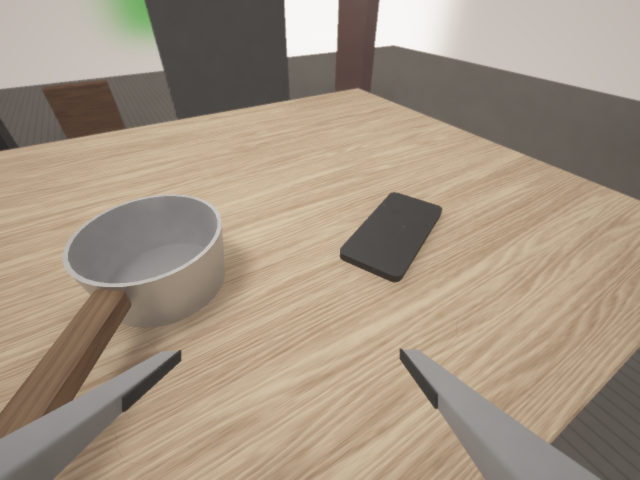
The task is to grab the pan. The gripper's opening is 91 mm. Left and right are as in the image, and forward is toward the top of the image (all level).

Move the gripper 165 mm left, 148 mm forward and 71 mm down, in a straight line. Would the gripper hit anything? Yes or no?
Yes
